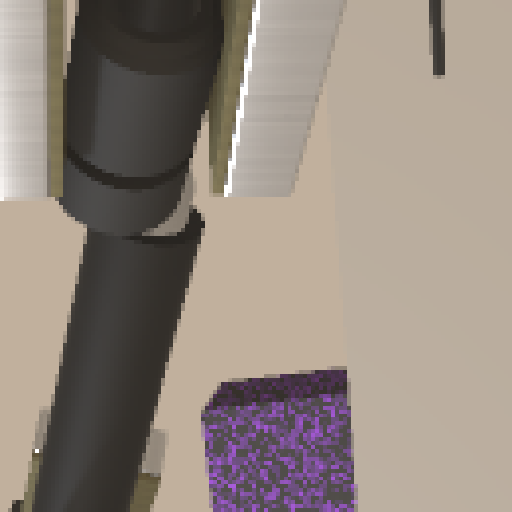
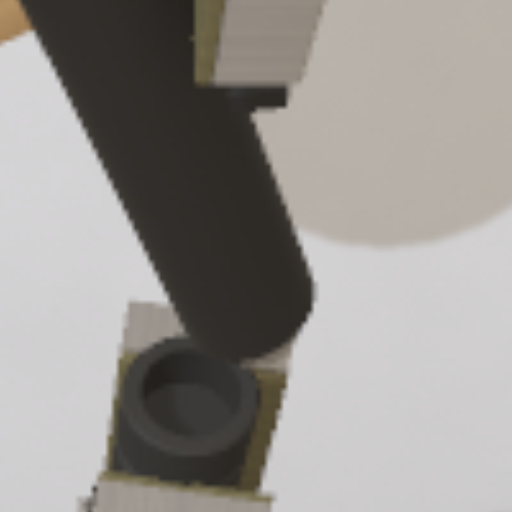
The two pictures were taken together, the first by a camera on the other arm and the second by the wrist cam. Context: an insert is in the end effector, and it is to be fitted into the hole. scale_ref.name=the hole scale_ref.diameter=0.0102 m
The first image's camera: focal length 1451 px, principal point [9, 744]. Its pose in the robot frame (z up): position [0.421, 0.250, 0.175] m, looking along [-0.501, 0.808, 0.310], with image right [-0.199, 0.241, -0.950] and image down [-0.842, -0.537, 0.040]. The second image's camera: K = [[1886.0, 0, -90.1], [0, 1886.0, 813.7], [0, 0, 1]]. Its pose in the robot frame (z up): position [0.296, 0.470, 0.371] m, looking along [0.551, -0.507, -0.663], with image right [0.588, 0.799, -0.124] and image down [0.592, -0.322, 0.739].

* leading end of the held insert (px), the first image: [160, 162]
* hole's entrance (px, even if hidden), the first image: [116, 183]
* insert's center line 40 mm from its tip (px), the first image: [93, 452]
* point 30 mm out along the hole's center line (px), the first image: [79, 350]
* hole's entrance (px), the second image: [191, 392]
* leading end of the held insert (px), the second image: [262, 337]
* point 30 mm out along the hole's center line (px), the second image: [228, 204]
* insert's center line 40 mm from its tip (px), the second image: [149, 78]
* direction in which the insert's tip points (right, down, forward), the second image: [0.39, 0.31, 0.86]
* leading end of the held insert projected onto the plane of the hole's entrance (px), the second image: [258, 355]
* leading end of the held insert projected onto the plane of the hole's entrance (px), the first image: [165, 141]

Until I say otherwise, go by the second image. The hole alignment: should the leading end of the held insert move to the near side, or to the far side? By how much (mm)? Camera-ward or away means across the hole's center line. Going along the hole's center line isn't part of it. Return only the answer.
near side, 6 mm

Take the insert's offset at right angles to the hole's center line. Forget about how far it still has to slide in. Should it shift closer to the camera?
Yes

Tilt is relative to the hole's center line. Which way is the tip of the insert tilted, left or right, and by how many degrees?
Right, 21 degrees

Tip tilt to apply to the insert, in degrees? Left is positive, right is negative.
+21°

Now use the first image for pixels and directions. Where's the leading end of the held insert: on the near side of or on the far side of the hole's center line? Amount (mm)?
far side, 7 mm
